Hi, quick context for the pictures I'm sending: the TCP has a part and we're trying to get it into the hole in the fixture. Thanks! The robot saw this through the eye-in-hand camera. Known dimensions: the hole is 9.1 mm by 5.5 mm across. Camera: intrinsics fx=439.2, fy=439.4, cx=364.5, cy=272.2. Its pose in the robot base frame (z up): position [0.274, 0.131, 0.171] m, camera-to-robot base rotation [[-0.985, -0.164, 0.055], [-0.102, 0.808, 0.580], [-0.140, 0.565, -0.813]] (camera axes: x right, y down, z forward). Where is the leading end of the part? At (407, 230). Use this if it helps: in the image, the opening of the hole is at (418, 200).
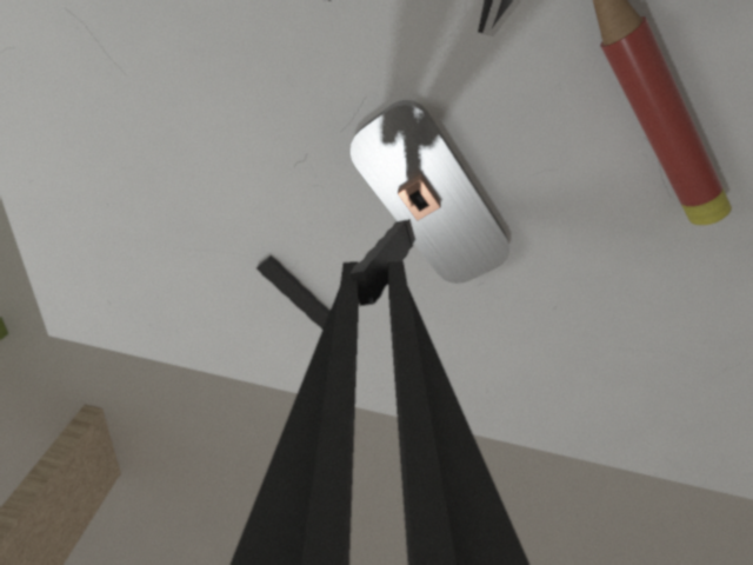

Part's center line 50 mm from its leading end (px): (372, 276)
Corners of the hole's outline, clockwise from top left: (407, 196), (418, 189), (430, 205), (419, 212)
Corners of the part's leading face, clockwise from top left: (398, 221), (410, 219), (415, 238), (403, 241)
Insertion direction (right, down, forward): [0.14, -0.57, 0.81]
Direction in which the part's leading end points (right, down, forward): [0.29, -0.36, 0.89]
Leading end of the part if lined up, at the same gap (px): (417, 221)
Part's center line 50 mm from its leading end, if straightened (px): (396, 310)
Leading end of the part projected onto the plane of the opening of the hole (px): (409, 209)
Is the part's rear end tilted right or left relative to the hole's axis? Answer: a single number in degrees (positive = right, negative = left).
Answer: -10
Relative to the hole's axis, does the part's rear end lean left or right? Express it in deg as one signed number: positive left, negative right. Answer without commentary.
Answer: 10
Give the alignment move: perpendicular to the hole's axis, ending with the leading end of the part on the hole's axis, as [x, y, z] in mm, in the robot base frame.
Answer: [-3.1, -4.7, 0.0]
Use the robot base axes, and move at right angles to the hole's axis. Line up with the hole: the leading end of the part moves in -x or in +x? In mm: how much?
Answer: -x, 3 mm
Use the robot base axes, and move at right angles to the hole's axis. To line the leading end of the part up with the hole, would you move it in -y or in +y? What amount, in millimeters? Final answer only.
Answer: -y, 5 mm
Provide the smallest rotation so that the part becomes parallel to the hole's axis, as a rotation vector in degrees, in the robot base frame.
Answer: [-11, -10, 0]
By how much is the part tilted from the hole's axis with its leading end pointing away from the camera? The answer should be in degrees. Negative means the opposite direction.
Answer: 12
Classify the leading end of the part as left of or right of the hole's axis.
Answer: Left
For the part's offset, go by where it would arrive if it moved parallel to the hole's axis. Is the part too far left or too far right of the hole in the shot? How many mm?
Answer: Left, 3 mm
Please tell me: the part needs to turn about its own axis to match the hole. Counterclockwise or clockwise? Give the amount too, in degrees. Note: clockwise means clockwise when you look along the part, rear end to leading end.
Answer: Counterclockwise, 17°
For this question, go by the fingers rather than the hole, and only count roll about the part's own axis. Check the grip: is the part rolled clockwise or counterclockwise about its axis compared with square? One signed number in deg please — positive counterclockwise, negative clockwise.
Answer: 16
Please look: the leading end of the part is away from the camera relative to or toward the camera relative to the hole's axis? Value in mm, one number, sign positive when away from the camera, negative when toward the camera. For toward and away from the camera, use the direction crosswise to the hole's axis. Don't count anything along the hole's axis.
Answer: 5
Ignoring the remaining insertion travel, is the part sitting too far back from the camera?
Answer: Yes.
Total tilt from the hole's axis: 16°
